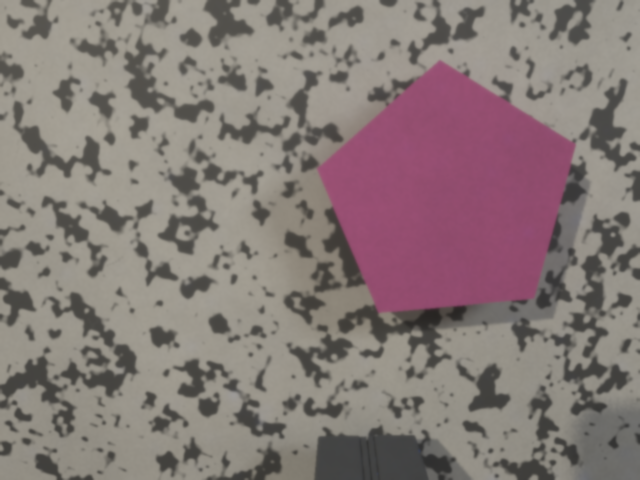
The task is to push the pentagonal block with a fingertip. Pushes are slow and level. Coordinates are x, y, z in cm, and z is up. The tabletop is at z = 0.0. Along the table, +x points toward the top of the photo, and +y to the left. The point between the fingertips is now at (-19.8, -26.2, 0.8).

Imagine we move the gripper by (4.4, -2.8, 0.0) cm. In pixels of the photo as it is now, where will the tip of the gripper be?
(501, 266)

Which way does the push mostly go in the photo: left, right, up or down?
up

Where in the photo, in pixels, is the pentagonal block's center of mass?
(441, 197)

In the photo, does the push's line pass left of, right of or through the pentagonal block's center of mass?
Right of it

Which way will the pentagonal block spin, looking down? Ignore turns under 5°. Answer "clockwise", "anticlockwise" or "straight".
anticlockwise
